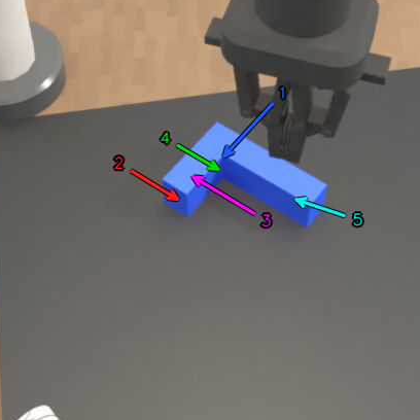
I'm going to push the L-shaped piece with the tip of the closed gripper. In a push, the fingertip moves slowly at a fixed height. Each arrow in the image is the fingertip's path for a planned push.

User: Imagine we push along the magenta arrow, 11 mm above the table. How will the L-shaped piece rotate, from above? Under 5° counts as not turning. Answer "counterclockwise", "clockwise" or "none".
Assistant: clockwise
